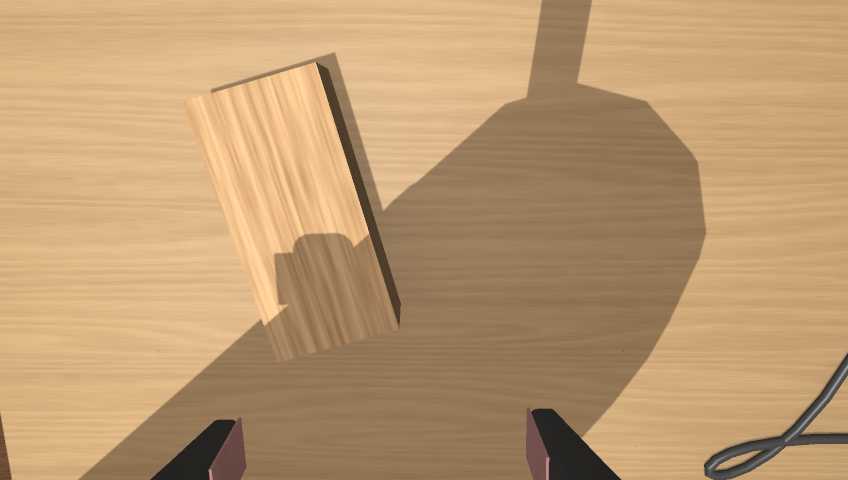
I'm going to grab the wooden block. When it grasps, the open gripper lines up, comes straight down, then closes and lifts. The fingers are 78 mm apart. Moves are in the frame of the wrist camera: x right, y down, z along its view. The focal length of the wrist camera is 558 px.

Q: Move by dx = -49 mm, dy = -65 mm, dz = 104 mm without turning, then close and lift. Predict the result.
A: It's held firmly, and lifts cleanly.

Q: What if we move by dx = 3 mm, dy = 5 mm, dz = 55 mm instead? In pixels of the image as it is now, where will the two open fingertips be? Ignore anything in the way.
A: (301, 402) and (508, 395)

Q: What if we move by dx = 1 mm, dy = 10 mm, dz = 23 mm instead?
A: (269, 446) and (514, 438)

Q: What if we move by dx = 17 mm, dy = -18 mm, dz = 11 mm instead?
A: (312, 367) and (575, 359)

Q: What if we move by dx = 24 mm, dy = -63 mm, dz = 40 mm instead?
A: (349, 220) and (573, 213)

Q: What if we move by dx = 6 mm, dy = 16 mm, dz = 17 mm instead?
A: (282, 474) and (536, 465)

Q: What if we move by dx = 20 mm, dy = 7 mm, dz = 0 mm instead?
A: (315, 469) and (597, 459)
